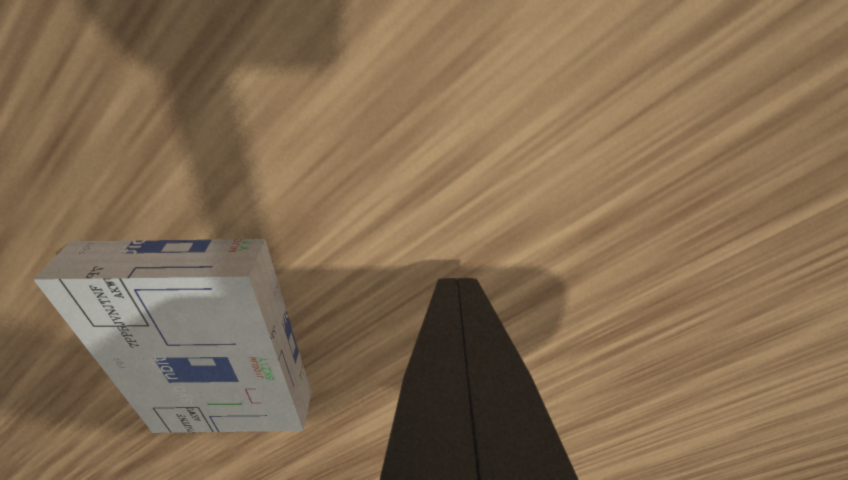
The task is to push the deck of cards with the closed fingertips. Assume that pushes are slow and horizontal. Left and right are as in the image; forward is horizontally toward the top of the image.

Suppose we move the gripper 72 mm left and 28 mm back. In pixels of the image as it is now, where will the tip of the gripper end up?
(233, 345)

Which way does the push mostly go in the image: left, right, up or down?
left

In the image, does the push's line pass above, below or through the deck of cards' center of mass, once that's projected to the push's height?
Through it

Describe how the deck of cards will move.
It slides along with almost no turn.
